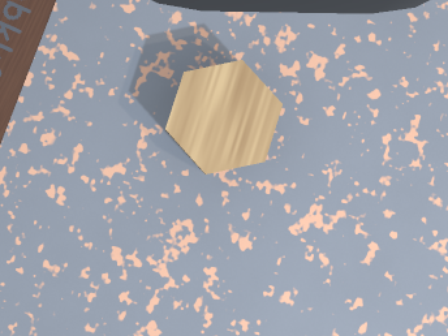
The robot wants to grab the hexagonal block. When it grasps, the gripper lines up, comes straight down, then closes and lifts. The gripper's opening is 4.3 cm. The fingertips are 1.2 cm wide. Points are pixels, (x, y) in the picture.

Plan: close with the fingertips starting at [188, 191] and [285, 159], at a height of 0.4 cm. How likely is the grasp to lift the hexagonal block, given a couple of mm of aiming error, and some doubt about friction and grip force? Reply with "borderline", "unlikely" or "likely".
borderline
